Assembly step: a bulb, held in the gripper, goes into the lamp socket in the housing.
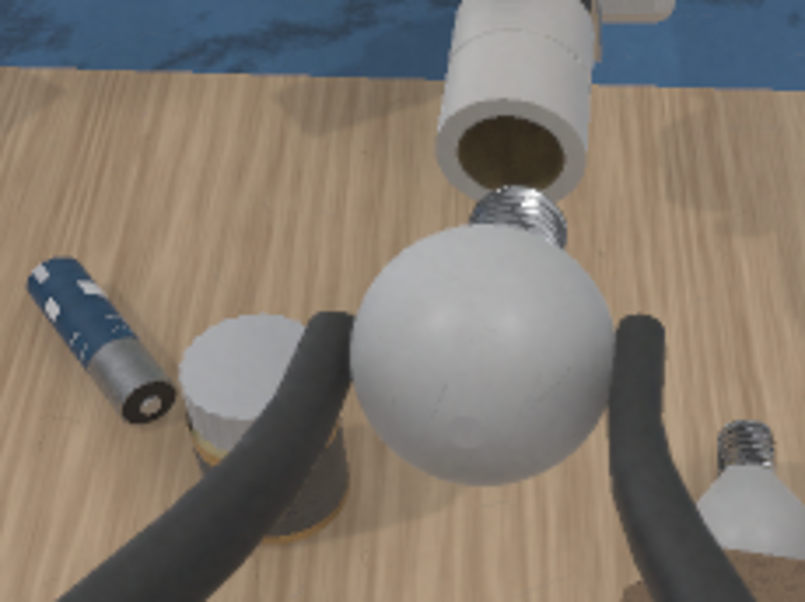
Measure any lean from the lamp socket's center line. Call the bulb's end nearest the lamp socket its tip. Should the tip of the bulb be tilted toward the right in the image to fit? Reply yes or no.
no
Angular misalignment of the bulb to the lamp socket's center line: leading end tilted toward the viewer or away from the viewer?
Away
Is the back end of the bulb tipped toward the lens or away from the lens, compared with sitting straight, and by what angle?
Toward the lens, 16.6°
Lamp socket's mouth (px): (511, 156)
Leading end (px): (518, 228)
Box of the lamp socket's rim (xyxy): [457, 116, 564, 194]
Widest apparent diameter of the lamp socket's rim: 108 px
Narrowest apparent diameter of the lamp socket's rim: 78 px
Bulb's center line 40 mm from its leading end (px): (476, 392)
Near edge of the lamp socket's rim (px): (515, 116)
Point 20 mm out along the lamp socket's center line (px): (499, 256)
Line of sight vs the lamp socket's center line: 43.0°
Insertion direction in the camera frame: [-0.04, -0.78, 0.63]
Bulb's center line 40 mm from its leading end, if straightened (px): (494, 463)
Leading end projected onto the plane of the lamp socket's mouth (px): (525, 160)
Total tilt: 17.1°
